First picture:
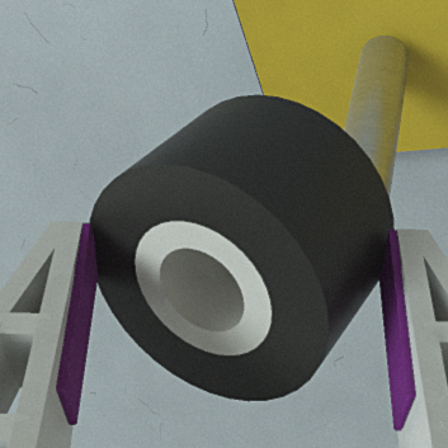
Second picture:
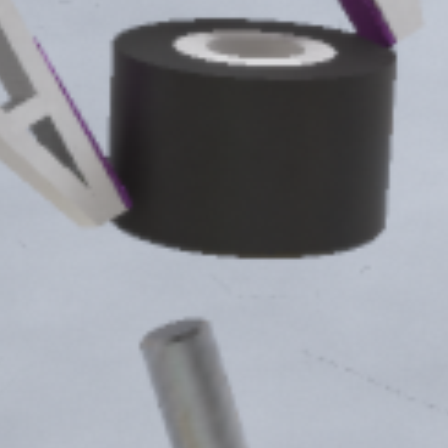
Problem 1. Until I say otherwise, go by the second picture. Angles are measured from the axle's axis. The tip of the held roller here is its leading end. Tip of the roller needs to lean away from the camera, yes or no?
No

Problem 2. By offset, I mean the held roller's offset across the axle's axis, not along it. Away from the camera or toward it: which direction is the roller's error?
Toward the camera.

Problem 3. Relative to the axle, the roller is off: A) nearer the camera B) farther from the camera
A

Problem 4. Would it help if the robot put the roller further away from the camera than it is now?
Yes

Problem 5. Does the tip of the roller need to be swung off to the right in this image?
Yes.

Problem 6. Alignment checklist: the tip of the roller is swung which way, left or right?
left

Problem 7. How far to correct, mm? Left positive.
12 mm

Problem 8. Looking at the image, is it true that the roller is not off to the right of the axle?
No
